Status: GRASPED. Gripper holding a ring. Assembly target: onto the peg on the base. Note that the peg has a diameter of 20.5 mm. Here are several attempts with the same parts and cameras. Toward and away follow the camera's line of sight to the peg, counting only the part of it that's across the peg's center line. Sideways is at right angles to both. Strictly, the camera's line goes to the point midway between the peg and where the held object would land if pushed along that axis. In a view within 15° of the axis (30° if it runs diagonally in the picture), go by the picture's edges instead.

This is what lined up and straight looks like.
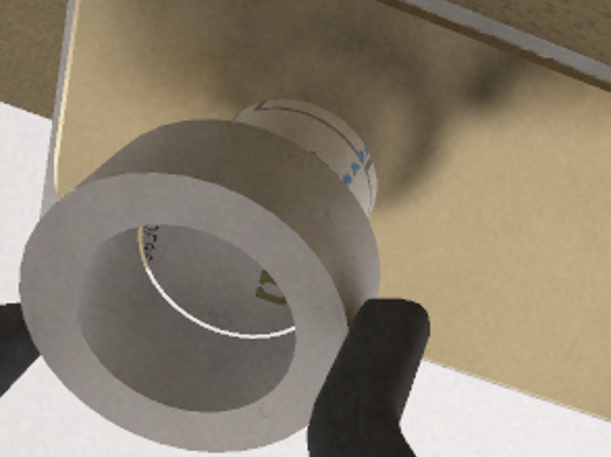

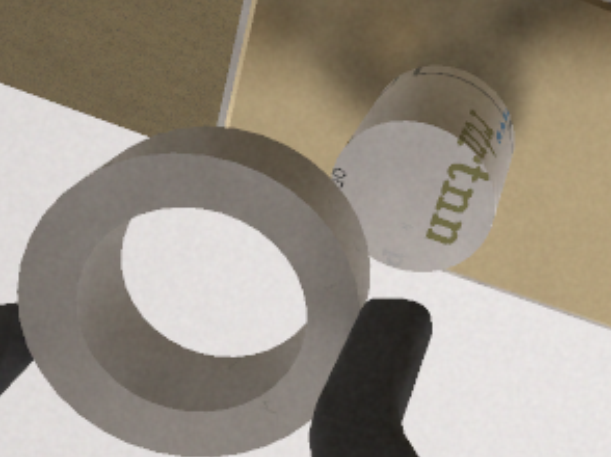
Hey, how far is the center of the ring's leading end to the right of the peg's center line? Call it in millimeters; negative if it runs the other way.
-14.1
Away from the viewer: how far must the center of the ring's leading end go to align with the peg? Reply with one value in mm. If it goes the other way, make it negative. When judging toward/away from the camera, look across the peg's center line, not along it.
-10.4
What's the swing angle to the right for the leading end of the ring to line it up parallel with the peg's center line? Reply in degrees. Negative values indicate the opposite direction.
2
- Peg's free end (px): (412, 199)
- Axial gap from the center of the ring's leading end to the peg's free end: 17.8 mm

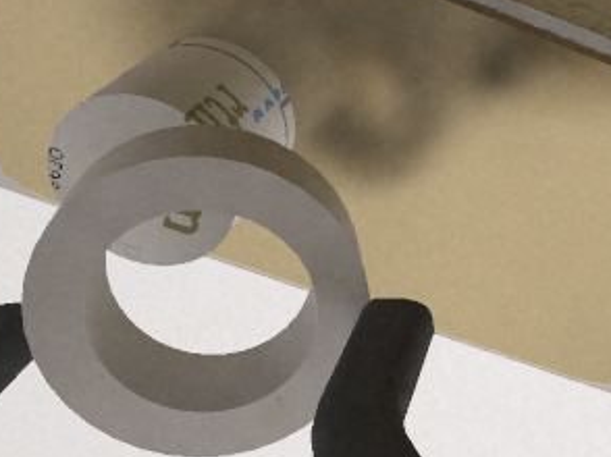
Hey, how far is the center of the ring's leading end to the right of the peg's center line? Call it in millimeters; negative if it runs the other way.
11.1
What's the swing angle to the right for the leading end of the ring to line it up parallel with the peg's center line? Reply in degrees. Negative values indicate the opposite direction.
7
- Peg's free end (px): (143, 183)
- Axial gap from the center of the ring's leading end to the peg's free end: 5.3 mm

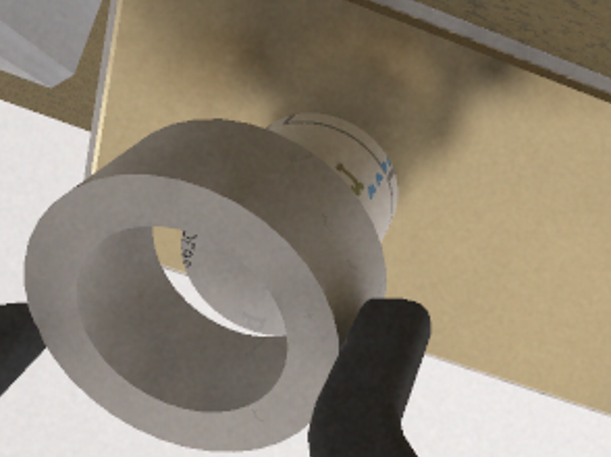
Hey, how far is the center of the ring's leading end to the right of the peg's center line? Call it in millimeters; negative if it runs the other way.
-2.5
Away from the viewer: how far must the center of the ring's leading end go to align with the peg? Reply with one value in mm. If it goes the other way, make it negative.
3.3
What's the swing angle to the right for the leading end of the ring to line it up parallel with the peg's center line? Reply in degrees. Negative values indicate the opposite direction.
-4
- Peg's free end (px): (270, 261)
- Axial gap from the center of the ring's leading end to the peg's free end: 6.4 mm

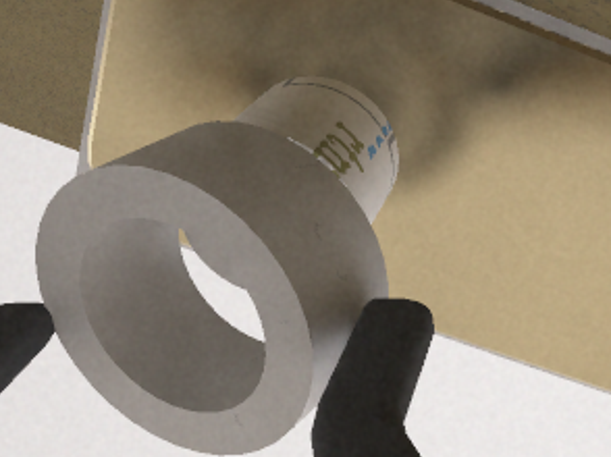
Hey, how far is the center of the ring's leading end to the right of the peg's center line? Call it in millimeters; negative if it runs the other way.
2.3
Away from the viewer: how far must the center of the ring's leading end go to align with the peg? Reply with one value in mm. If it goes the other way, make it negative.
-0.8
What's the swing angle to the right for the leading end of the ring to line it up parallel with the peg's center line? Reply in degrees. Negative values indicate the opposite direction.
-13
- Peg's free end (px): (268, 217)
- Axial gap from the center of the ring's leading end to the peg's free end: 7.1 mm

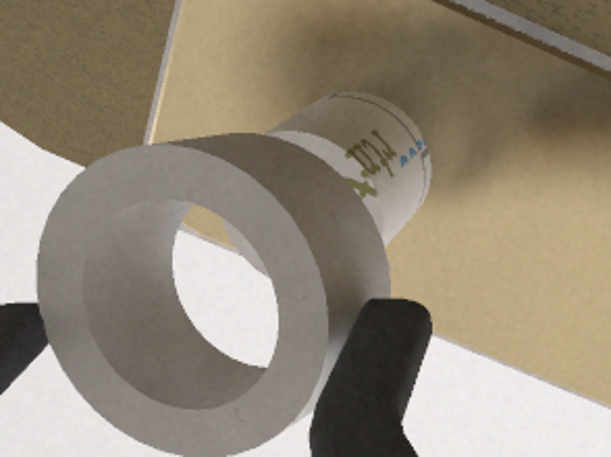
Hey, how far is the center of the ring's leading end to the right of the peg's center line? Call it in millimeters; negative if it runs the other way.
0.4
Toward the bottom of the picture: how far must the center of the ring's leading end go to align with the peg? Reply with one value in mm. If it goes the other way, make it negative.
-2.5
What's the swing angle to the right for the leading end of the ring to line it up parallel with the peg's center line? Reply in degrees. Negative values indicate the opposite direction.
-6
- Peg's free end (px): (301, 213)
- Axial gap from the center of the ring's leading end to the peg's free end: 14.5 mm

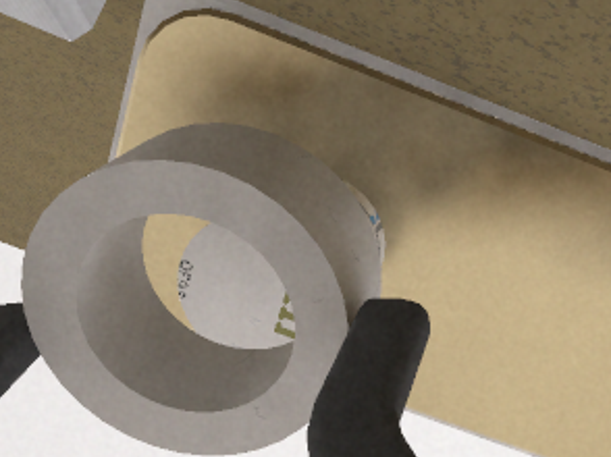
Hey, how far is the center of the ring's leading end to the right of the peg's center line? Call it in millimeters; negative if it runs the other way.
3.1
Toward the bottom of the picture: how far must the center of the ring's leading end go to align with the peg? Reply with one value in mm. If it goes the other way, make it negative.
8.1
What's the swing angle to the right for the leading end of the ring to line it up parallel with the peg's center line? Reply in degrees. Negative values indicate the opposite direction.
0
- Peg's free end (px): (260, 292)
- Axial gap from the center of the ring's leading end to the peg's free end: 12.8 mm
